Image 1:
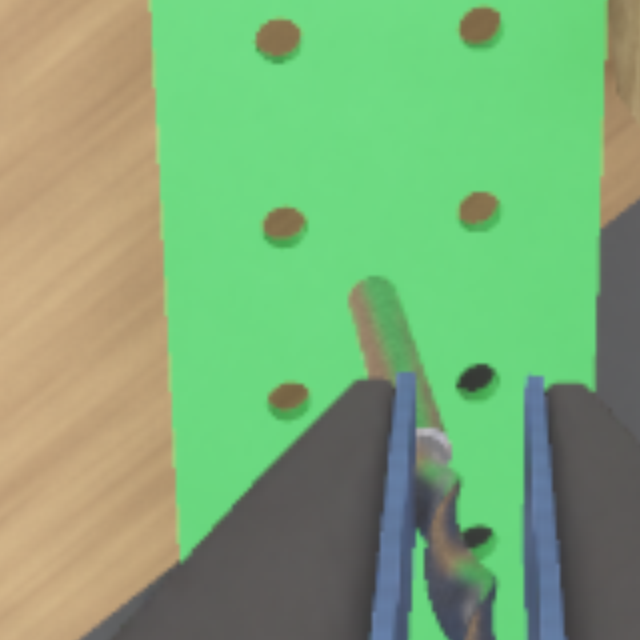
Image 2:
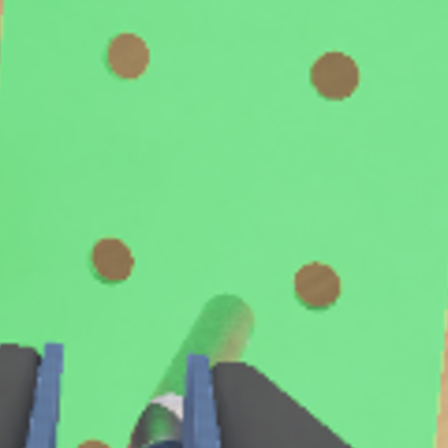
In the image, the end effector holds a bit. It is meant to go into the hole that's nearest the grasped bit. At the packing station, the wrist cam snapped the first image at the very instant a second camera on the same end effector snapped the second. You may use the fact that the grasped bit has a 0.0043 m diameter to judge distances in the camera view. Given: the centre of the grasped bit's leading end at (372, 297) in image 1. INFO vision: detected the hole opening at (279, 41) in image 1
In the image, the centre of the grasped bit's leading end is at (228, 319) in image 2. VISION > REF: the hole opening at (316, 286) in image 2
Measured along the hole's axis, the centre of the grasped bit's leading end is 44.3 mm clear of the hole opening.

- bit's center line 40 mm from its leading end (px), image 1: (469, 610)
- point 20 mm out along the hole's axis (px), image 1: (296, 114)
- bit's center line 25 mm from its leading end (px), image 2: (168, 437)
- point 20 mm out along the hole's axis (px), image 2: (299, 331)
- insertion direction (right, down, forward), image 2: [0.22, -0.03, 0.97]
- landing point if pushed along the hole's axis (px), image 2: (285, 224)
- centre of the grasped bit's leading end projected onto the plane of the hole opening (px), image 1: (315, 92)

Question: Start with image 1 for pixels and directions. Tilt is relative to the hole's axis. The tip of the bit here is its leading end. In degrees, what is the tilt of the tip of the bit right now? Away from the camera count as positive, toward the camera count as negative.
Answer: +3°

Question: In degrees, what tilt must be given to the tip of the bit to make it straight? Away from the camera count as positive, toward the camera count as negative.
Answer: -3°

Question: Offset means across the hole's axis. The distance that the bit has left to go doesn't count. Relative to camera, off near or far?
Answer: Far
